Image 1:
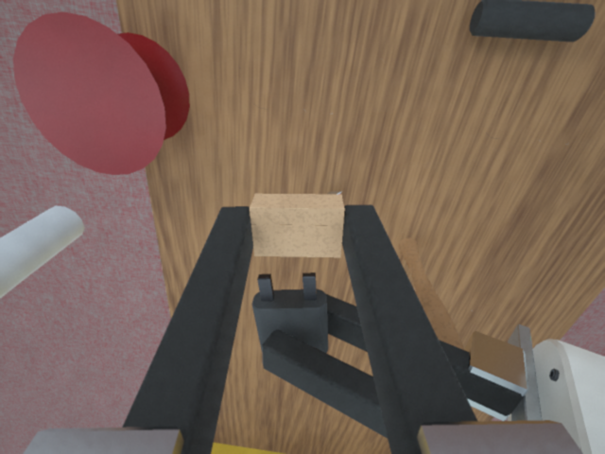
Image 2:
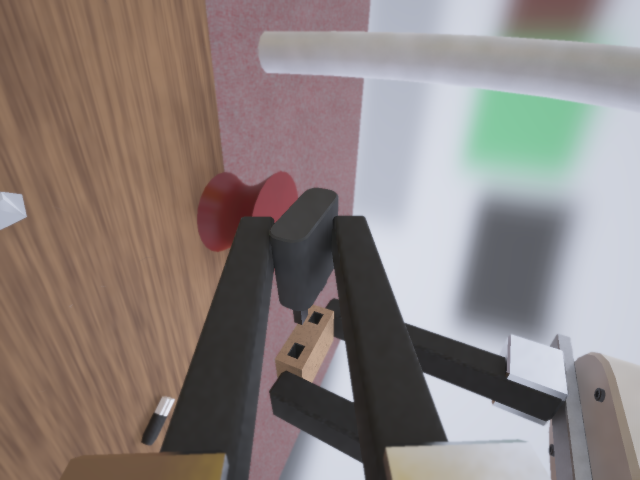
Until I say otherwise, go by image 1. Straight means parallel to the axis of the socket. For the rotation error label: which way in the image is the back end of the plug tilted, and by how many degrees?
Right, 3.7°

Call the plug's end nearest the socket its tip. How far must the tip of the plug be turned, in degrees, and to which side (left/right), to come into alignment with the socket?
3.7 degrees, right

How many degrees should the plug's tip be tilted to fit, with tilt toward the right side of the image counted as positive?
3.7°

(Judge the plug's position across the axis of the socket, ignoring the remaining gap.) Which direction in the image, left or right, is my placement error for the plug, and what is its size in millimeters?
Left, 5.9 mm

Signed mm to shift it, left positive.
-5.9 mm
